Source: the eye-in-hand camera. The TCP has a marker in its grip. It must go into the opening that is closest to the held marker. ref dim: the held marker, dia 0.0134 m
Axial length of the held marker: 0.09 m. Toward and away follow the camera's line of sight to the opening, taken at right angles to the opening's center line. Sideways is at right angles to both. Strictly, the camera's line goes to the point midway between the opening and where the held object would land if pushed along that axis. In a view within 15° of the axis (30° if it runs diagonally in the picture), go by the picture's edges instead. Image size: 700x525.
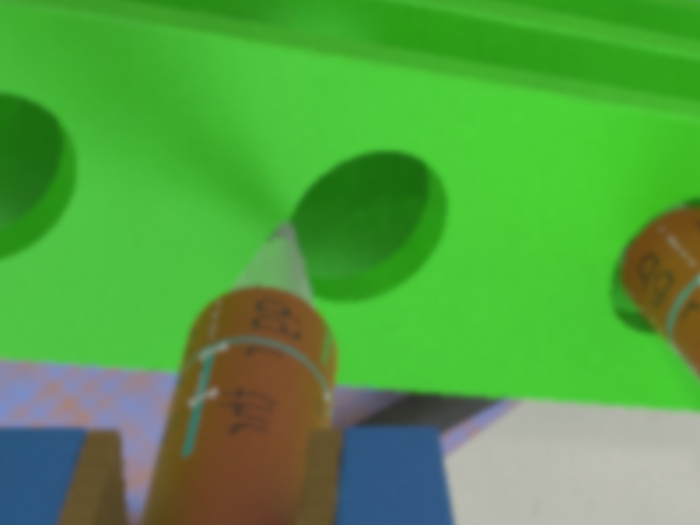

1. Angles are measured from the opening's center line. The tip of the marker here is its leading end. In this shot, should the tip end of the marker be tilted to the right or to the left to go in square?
It should be tilted to the left.
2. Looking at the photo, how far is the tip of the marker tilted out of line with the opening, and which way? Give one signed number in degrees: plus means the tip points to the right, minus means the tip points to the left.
15°
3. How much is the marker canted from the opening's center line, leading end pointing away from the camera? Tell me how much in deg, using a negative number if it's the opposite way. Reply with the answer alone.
24
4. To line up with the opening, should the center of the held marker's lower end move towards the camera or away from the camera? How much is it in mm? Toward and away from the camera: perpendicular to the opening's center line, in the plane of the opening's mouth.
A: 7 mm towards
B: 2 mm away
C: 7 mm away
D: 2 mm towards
C
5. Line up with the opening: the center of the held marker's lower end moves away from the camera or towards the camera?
away
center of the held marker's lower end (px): (285, 228)
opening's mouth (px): (367, 228)
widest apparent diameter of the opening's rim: 177 px
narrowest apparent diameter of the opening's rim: 136 px
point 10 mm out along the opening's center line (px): (406, 281)
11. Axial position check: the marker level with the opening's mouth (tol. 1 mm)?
yes
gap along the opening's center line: 0 mm
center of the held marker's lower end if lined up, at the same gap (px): (369, 230)
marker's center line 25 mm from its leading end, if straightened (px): (384, 371)
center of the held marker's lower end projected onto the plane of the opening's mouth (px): (283, 225)
